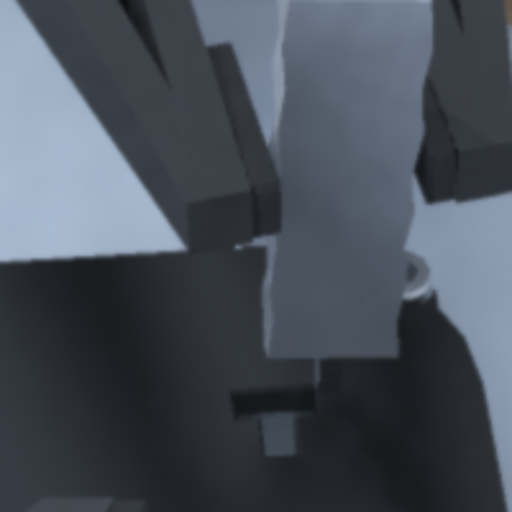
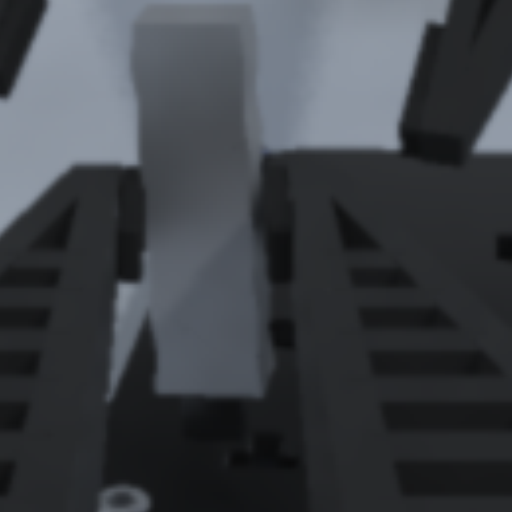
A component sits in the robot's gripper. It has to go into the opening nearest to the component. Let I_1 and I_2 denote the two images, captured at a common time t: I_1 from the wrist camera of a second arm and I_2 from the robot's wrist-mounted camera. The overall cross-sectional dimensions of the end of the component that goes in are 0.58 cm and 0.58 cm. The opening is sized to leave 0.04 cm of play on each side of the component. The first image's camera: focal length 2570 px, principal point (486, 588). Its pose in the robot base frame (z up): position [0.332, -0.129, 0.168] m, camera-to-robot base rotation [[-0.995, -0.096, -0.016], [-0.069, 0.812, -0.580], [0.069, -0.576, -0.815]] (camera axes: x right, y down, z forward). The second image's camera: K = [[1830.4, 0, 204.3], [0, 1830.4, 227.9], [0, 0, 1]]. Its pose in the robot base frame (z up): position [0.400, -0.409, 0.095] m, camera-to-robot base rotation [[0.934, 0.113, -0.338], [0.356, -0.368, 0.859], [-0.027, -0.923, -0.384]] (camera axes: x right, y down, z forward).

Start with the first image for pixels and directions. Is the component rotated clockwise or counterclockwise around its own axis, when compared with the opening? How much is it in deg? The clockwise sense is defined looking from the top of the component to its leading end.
Clockwise, 3 degrees

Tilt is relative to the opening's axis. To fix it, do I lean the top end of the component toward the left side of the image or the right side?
Left side

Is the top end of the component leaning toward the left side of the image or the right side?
Right side

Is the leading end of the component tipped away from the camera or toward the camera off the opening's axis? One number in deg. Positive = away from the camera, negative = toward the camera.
0

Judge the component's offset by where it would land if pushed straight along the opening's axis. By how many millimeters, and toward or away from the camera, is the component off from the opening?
2.7 mm away from the camera.

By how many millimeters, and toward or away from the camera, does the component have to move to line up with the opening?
2.7 mm toward the camera.

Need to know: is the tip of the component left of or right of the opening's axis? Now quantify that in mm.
Right, 3.8 mm
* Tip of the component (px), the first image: (326, 368)
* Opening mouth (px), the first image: (278, 420)
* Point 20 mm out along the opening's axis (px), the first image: (278, 251)
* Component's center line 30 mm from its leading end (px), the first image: (347, 93)
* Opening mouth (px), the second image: (264, 449)
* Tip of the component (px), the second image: (219, 427)
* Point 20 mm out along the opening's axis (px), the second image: (261, 263)
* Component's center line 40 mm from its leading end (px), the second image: (193, 29)
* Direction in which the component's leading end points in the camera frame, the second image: [0.06, 0.92, 0.38]
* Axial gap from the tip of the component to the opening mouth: 3.5 mm
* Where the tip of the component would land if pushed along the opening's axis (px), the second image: (219, 458)
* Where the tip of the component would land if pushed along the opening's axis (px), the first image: (325, 395)
